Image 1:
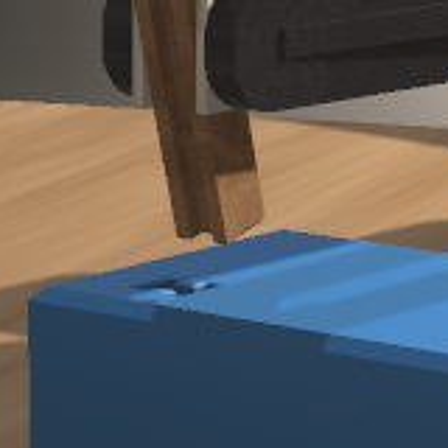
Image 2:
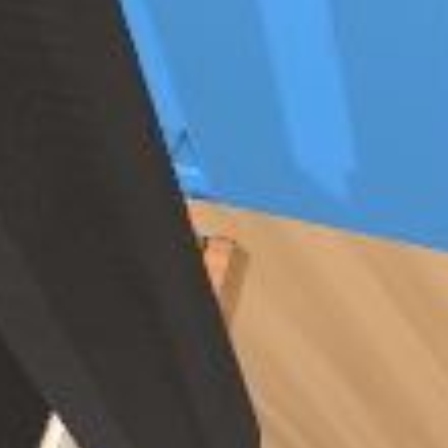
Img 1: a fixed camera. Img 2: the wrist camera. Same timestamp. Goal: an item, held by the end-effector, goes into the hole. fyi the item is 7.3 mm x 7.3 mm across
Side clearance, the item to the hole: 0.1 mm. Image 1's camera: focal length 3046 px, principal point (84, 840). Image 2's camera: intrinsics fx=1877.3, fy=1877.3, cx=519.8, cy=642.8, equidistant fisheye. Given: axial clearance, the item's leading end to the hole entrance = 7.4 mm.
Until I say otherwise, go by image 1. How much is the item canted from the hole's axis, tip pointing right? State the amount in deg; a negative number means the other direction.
+10

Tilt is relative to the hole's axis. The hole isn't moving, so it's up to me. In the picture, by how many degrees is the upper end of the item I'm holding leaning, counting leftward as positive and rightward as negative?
10°

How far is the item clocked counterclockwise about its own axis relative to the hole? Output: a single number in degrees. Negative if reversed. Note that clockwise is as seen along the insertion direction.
0

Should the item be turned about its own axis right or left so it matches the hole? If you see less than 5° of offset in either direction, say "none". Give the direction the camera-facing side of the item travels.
none

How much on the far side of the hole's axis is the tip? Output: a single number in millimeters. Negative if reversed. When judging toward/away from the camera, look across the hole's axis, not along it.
-5

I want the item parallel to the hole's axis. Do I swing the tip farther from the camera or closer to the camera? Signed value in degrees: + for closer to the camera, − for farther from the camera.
+11

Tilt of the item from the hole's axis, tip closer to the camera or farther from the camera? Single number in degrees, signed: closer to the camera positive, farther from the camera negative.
-11
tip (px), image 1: (221, 229)
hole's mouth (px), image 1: (175, 285)
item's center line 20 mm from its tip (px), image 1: (191, 60)
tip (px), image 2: (203, 238)
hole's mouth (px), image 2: (150, 145)
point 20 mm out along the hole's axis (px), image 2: (78, 349)
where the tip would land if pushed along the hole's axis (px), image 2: (228, 164)
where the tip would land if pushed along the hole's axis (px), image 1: (220, 294)
